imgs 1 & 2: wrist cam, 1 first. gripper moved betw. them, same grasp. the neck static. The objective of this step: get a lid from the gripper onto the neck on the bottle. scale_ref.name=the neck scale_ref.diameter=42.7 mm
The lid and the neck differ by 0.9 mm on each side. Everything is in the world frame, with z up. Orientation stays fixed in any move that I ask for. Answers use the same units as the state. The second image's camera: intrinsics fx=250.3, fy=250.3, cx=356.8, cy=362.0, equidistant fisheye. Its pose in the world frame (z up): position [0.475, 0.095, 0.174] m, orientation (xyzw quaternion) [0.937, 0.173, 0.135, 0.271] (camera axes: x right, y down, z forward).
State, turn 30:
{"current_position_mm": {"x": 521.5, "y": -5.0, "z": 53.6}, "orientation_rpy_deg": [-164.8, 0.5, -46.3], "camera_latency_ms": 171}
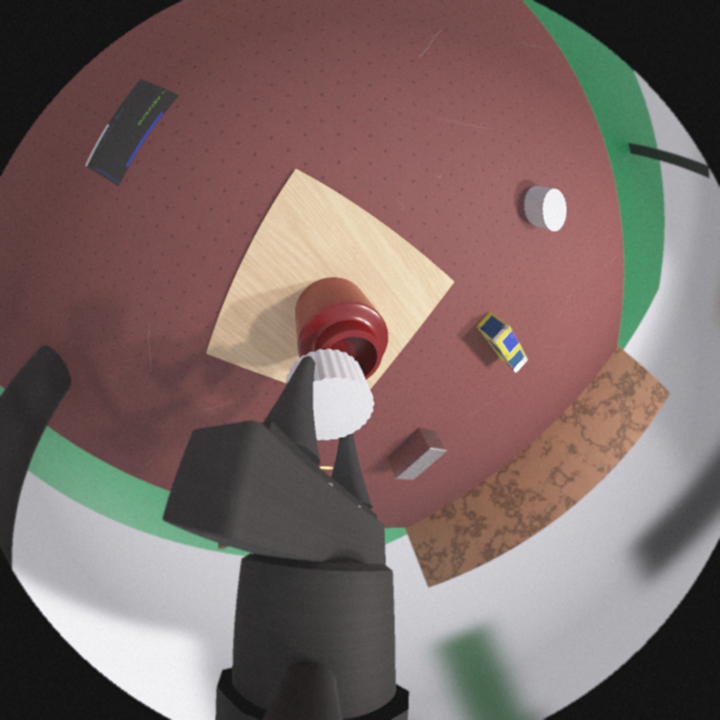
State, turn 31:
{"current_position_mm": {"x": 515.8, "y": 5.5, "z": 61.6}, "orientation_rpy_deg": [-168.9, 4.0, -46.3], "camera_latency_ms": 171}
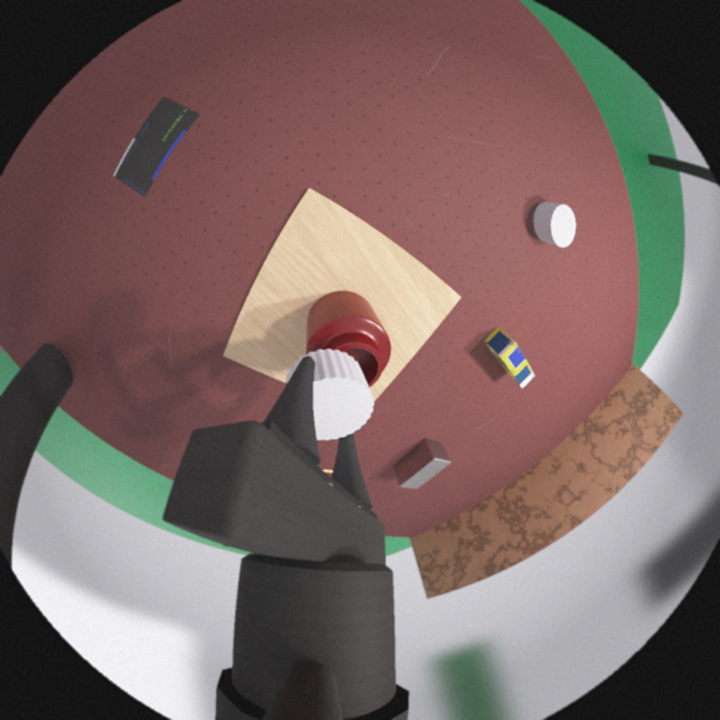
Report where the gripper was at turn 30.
{"x": 521.5, "y": -5.0, "z": 53.6}
